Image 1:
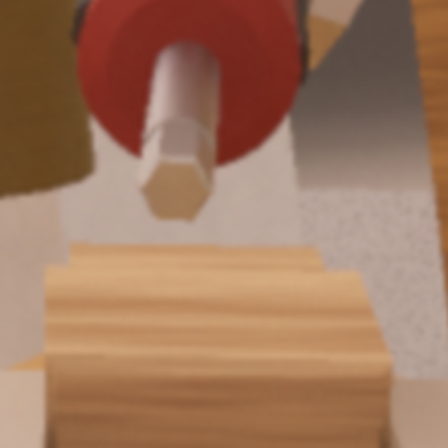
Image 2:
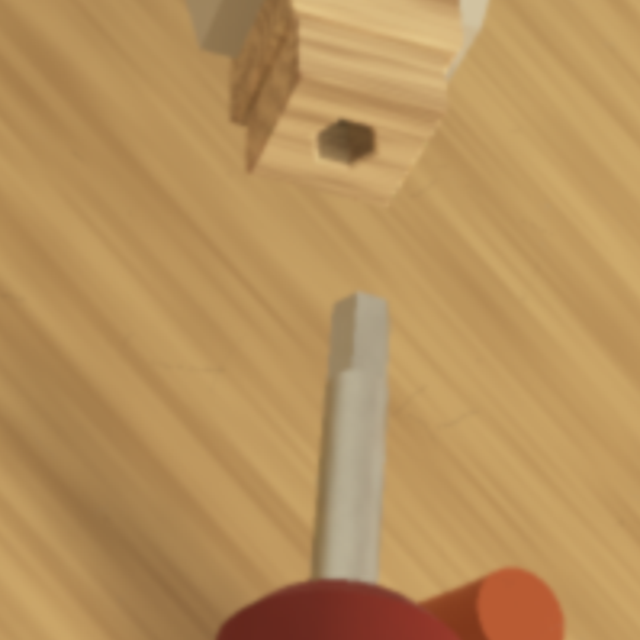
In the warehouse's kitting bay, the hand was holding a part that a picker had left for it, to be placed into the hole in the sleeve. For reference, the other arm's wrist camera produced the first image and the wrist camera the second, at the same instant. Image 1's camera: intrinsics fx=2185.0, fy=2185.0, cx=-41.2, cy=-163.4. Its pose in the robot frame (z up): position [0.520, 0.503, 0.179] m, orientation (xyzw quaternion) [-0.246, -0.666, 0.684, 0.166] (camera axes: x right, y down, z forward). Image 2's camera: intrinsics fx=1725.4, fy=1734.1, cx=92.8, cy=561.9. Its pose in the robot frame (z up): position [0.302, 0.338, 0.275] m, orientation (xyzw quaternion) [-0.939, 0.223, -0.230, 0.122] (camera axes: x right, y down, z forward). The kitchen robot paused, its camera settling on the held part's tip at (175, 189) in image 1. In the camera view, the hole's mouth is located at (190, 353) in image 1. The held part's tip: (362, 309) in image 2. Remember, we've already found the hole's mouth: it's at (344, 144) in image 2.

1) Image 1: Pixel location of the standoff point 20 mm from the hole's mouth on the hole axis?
(174, 251)
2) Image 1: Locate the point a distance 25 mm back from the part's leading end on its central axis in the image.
(184, 103)
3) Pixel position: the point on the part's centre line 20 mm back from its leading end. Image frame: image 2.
(350, 476)
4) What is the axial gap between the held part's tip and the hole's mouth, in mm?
24.9
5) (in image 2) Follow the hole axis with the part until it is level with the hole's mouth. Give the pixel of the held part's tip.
(355, 122)
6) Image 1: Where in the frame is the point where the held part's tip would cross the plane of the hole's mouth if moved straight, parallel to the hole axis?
(194, 306)
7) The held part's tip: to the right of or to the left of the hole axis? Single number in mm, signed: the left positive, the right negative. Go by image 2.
-1.2
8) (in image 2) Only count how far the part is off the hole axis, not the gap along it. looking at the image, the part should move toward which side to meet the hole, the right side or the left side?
the left side
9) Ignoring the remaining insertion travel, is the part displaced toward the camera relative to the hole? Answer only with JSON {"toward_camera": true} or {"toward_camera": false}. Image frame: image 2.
{"toward_camera": true}
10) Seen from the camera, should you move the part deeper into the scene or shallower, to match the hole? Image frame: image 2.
Deeper
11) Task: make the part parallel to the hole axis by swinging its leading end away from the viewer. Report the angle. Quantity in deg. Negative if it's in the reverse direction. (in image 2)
-1.9
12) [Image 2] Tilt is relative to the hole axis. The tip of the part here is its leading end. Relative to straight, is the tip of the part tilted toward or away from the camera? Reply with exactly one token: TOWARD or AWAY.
AWAY
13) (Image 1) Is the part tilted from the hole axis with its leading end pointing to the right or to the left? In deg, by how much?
4.7° left
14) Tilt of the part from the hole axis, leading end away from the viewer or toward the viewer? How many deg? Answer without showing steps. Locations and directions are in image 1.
0.9° toward
